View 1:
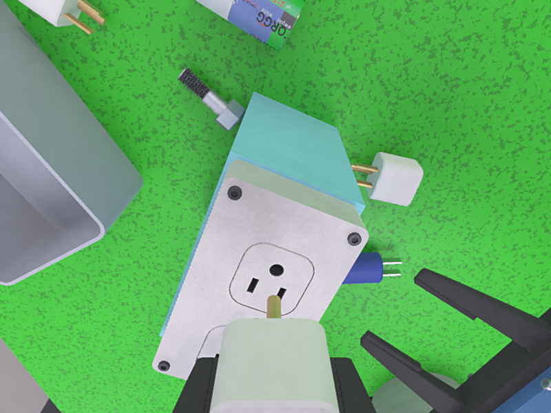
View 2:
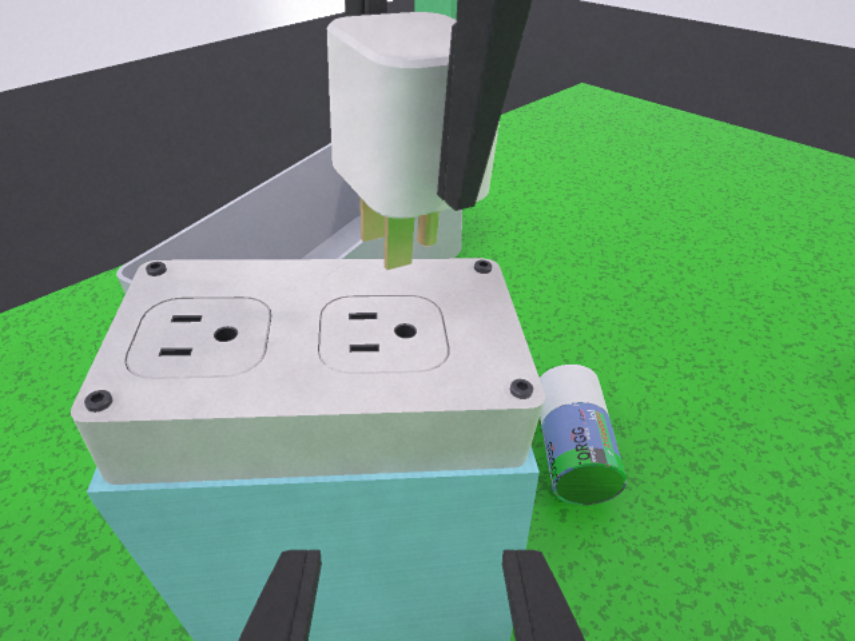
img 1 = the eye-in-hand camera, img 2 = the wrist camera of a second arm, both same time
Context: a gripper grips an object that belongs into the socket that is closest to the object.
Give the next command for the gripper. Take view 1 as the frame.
Roll the object 23.0° clockwise, as seen from its tail end. Move the object 1 mm left and 5 mm away from the camera. Then guide it straight in.
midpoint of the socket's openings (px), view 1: (271, 281)
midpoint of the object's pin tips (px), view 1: (273, 312)
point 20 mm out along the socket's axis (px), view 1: (270, 312)
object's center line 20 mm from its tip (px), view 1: (274, 356)
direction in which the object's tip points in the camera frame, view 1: [0.00, -0.42, 0.91]
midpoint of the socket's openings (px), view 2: (383, 331)
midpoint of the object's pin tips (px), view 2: (405, 247)
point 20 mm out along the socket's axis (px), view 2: (384, 268)
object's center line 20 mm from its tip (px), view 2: (409, 168)
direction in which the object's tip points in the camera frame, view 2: [-0.05, 0.76, 0.65]
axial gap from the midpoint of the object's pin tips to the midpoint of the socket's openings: 26 mm
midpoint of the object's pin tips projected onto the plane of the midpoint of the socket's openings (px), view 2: (400, 329)
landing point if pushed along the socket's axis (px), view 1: (273, 272)
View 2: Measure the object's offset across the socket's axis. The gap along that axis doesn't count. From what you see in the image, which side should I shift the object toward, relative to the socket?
The left
